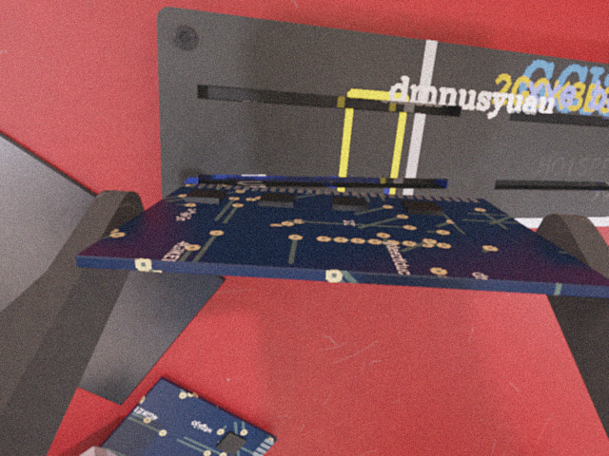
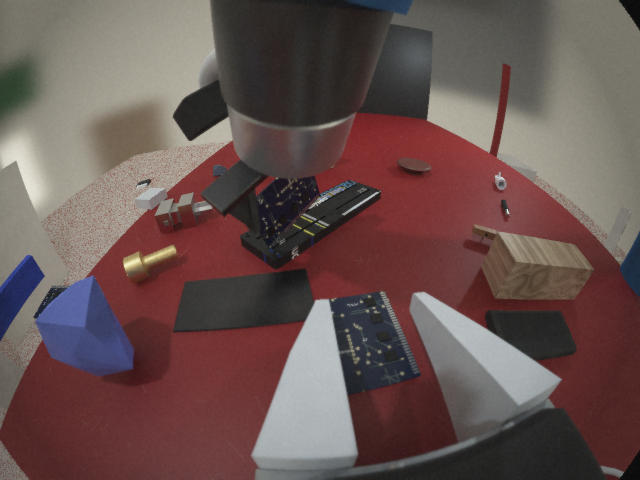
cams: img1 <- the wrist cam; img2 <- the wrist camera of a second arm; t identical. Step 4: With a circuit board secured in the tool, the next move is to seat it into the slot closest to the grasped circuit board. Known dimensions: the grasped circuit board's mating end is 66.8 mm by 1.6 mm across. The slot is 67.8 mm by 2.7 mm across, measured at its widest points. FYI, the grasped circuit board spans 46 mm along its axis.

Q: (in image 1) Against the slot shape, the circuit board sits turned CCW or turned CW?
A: CCW

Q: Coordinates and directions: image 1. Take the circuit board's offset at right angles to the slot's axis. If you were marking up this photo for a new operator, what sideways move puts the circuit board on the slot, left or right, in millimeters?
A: Right, 5 mm

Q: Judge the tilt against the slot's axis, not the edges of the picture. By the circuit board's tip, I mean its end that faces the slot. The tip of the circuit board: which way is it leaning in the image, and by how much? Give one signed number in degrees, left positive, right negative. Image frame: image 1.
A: -19°

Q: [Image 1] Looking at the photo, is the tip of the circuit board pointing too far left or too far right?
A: It's pointing too far right.

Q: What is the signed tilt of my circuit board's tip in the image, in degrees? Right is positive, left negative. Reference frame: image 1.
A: 19°

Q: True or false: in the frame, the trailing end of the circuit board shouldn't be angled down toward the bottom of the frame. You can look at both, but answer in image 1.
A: False
